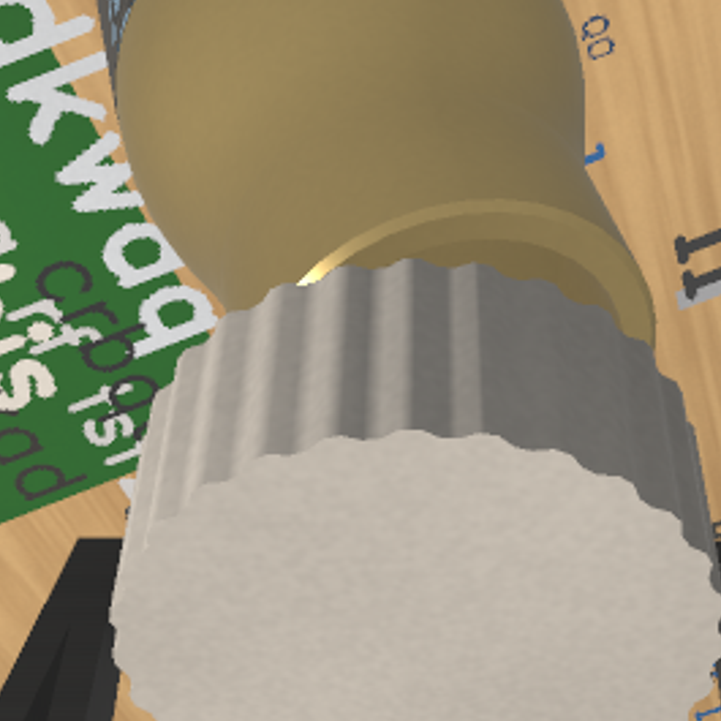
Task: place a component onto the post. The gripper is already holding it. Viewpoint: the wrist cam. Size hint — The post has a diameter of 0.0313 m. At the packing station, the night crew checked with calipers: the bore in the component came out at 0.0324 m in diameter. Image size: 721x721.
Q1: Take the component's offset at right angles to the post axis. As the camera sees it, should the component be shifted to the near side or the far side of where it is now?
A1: the far side

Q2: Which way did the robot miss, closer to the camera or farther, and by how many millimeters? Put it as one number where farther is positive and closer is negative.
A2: -4 mm

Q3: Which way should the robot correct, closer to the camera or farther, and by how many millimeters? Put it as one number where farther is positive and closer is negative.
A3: +4 mm

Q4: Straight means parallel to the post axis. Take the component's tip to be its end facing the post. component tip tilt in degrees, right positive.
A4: 13

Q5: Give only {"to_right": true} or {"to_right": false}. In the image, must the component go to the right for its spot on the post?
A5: {"to_right": true}

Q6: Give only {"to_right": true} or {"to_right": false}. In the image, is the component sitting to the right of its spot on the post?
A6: {"to_right": false}

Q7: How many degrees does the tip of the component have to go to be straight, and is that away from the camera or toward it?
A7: 3°, toward the camera
